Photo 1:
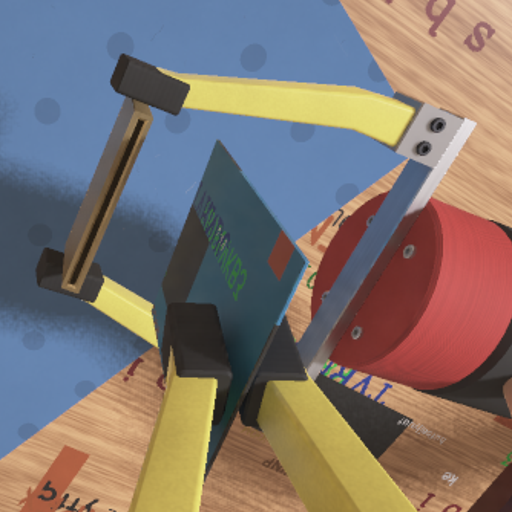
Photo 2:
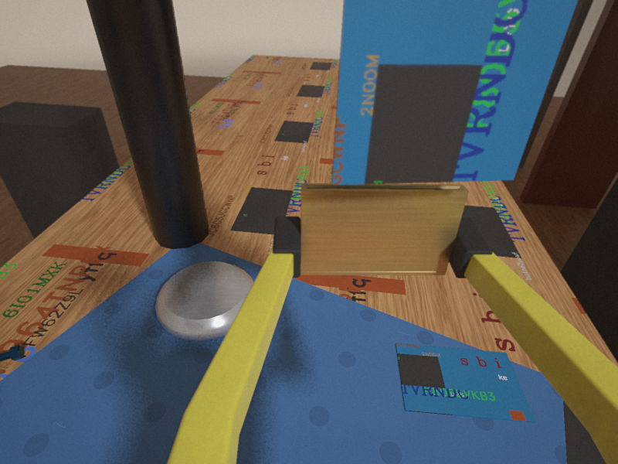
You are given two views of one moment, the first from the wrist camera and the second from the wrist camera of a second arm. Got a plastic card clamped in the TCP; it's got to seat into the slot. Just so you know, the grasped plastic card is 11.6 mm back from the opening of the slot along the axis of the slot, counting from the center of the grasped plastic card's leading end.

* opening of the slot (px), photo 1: (104, 207)
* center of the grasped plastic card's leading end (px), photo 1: (183, 230)
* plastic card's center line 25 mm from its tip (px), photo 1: (195, 263)
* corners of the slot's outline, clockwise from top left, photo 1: (137, 121), (144, 123), (75, 285), (69, 283)
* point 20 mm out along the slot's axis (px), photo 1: (106, 230)
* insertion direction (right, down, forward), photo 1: [0.00, -0.45, 0.89]
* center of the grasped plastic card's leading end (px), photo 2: (424, 182)
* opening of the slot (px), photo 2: (384, 187)
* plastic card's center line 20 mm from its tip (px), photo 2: (439, 111)
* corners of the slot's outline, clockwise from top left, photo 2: (308, 185), (458, 186), (460, 189), (308, 187)
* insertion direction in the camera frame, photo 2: [-0.02, 0.85, 0.53]
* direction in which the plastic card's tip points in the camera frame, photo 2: [-0.02, 0.84, 0.54]
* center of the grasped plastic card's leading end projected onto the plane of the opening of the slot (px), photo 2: (416, 217)
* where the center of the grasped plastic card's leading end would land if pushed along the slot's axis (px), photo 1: (179, 217)

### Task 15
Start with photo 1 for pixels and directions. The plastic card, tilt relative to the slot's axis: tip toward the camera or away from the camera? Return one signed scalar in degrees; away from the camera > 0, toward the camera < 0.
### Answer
0

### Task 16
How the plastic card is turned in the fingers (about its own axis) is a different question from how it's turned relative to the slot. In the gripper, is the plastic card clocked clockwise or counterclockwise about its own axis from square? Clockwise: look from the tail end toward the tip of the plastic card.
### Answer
clockwise

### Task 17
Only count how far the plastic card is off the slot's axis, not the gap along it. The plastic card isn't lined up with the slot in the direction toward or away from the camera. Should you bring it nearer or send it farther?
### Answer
Nearer

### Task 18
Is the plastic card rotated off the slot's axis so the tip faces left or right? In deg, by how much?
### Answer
left, 1°

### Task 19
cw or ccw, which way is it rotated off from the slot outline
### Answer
ccw

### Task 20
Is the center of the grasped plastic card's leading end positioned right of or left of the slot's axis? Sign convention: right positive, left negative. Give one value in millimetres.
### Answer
21

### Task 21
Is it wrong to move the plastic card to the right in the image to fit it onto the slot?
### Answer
Yes
